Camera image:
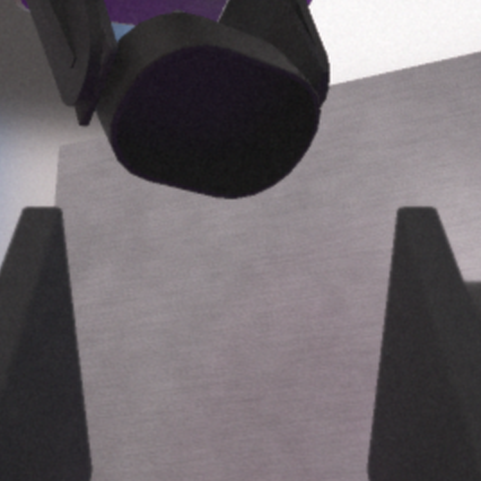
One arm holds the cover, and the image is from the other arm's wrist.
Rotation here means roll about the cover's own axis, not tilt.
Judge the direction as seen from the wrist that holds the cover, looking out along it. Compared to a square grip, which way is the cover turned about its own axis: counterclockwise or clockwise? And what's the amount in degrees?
13° counterclockwise
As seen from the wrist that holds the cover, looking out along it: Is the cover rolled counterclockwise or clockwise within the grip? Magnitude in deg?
13° counterclockwise
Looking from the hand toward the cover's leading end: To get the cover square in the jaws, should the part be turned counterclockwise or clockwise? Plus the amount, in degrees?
13° clockwise
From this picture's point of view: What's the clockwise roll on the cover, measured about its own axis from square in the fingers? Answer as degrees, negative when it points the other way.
13
